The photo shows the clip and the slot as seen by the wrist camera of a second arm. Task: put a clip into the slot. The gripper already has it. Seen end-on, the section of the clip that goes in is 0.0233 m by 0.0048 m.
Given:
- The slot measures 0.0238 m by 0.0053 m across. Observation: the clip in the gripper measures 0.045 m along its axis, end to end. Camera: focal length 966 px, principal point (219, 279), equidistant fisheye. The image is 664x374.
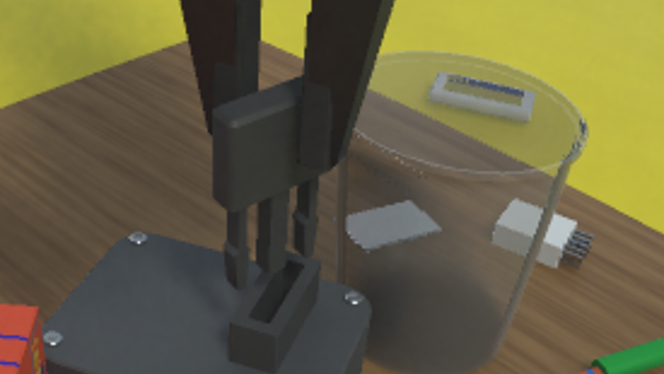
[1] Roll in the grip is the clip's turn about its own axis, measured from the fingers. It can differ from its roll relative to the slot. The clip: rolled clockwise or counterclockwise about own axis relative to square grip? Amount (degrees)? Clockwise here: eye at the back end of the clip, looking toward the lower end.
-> clockwise, 30 degrees
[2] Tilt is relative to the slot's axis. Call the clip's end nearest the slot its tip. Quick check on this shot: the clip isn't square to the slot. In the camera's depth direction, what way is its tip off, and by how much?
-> Away from the camera, 6°
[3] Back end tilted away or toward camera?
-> toward
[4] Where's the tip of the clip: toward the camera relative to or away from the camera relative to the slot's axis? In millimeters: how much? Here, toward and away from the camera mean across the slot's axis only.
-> toward, 0.7 mm
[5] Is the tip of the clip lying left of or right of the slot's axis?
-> left
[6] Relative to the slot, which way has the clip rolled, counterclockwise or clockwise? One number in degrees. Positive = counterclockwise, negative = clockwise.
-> -32
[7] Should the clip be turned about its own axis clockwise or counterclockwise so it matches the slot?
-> counterclockwise
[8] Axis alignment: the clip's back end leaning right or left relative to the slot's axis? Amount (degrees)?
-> left, 1 degree
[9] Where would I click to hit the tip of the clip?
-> (270, 266)
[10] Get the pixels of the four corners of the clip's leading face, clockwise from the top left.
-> (225, 279), (300, 243), (313, 254), (238, 291)
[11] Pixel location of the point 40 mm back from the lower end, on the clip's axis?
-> (276, 116)
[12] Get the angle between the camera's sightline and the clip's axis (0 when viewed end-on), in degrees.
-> 47 degrees
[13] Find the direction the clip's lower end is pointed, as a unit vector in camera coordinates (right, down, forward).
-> [0.00, 0.73, 0.69]
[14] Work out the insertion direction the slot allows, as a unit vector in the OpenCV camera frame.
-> [-0.03, 0.79, 0.61]
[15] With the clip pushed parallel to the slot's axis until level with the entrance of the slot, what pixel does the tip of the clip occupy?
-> (268, 291)
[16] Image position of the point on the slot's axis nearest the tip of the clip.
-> (279, 265)
